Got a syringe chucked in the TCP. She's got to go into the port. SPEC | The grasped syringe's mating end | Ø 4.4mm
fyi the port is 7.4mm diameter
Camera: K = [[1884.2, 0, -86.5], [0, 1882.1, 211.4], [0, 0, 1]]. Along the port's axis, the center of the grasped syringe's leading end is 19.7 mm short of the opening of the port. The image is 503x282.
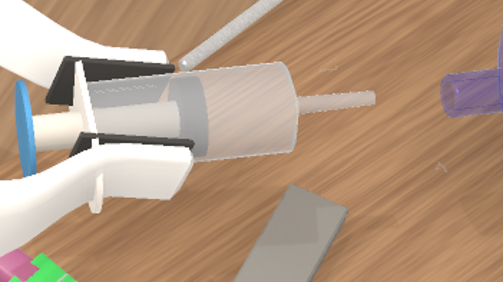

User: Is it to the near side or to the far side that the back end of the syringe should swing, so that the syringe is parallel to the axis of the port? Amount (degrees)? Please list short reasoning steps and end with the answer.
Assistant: If it were straight, the syringe would be seen about 69° from end-on
It's seen about 74° from end-on
Its back end leans 74 - 69 = 5° to the far side, so its tip points to the near side
Final answer: 5° to the near side
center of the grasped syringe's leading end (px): x=373, y=97
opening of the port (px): x=448, y=96
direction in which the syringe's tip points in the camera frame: [0.99, -0.11, 0.04]
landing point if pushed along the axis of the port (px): x=446, y=88
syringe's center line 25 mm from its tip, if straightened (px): x=279, y=108
